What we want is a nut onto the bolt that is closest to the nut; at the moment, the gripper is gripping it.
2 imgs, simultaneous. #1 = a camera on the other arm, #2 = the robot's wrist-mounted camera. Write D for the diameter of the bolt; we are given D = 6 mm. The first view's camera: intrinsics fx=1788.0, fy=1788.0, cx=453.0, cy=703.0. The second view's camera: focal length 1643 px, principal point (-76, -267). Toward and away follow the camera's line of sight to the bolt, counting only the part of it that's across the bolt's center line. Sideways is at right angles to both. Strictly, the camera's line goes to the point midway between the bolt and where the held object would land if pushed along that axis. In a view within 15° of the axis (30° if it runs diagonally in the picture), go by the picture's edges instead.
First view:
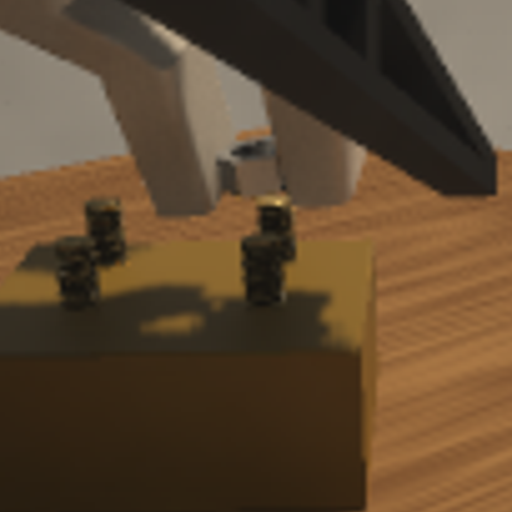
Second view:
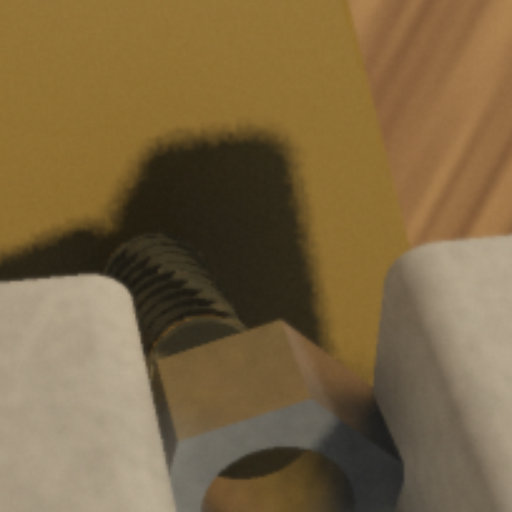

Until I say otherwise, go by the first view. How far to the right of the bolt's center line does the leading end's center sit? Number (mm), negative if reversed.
0.5

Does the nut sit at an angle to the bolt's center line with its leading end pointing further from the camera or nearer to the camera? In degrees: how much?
6° further

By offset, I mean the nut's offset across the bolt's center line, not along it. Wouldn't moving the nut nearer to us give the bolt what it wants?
Yes

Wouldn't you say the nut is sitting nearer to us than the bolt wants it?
No
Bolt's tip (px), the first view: (261, 238)
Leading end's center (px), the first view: (262, 186)
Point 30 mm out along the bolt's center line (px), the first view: (247, 4)
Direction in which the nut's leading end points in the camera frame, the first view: [0.13, 0.81, 0.57]
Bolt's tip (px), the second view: (204, 374)
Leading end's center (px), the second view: (248, 420)
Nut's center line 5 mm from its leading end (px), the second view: (276, 508)
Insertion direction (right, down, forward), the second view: [-0.13, -0.17, 0.98]
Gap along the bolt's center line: 6.6 mm
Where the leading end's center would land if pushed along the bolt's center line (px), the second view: (202, 340)
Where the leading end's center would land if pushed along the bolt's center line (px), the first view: (265, 235)
